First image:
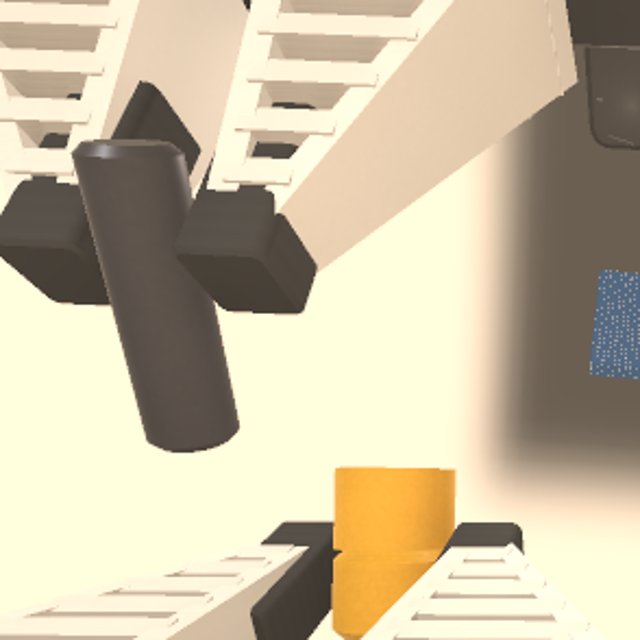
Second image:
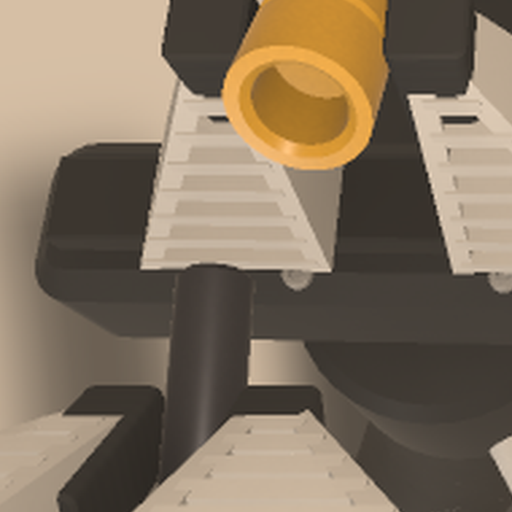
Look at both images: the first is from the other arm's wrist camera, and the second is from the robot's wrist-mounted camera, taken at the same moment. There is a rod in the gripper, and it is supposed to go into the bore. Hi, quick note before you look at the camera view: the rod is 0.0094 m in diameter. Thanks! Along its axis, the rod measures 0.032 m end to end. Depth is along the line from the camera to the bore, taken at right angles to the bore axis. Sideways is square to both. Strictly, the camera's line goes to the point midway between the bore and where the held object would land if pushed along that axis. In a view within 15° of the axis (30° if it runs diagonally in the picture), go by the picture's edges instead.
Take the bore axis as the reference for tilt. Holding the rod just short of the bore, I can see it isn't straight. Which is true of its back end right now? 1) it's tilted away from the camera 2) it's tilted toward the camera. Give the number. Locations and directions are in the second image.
1
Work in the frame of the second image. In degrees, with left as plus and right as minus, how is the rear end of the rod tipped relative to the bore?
-16°
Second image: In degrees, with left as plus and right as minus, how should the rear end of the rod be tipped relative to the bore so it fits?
+16°
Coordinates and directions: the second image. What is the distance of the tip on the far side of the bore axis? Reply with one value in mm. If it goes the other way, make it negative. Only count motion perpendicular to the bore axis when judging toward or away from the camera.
+26.8
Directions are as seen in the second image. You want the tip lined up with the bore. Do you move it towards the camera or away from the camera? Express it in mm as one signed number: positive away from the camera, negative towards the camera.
-26.8
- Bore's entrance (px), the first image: (396, 468)
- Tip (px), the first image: (196, 439)
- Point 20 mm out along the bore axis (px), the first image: (399, 330)
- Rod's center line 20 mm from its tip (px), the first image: (155, 266)
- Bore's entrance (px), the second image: (298, 111)
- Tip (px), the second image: (216, 272)
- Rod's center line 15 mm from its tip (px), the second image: (207, 390)
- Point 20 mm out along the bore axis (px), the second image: (250, 235)
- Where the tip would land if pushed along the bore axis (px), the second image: (222, 257)
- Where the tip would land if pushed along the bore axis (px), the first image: (195, 463)
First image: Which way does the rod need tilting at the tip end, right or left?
Left
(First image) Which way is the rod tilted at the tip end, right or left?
Right
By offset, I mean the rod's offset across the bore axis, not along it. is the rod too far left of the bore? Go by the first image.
yes
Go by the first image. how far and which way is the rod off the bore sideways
23.3 mm left
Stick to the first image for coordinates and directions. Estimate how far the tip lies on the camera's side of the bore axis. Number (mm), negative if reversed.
+13.3
